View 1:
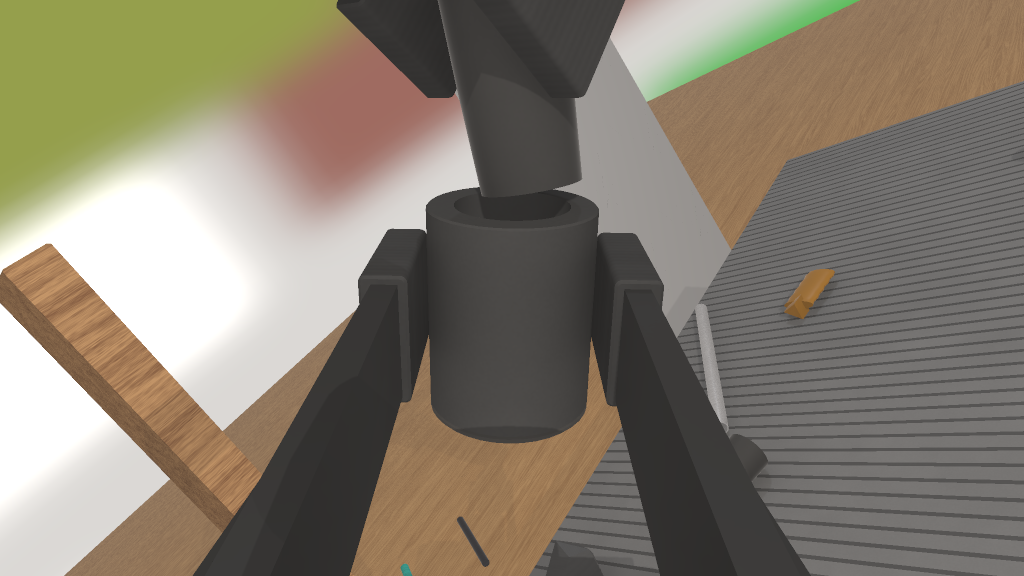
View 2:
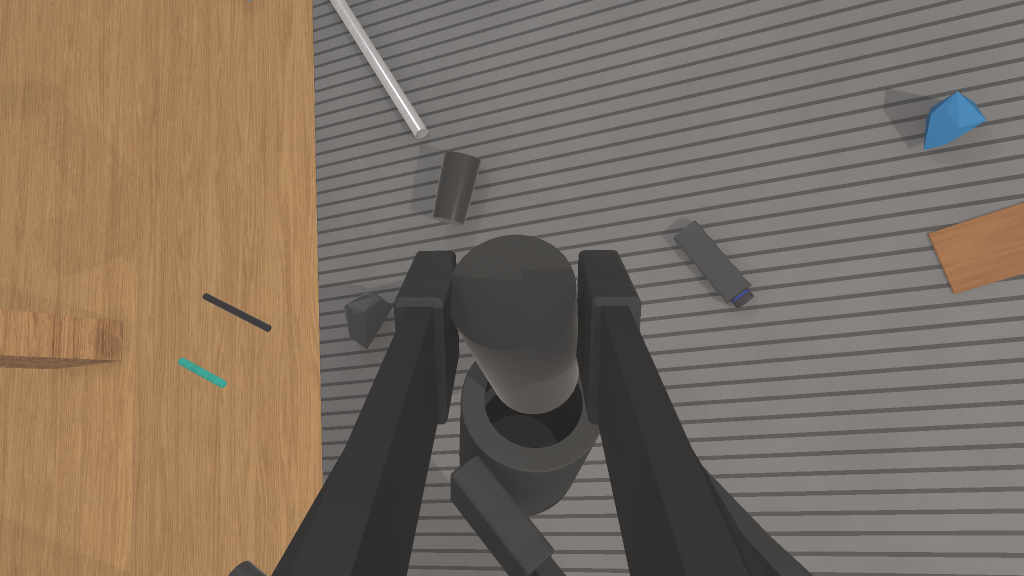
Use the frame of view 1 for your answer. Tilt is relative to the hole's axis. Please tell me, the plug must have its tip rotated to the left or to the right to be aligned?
To the left.
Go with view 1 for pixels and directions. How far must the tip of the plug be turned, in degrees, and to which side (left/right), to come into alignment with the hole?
11 degrees, left
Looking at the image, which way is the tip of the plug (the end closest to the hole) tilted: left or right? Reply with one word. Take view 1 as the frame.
right
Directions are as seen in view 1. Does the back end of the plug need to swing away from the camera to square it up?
No
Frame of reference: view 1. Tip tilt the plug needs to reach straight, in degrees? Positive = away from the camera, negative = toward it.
+6°
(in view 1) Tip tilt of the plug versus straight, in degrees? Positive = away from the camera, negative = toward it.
-6°
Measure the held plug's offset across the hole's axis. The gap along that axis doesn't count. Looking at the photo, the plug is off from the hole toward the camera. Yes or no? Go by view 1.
No
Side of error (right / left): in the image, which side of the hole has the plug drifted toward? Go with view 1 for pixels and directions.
Right
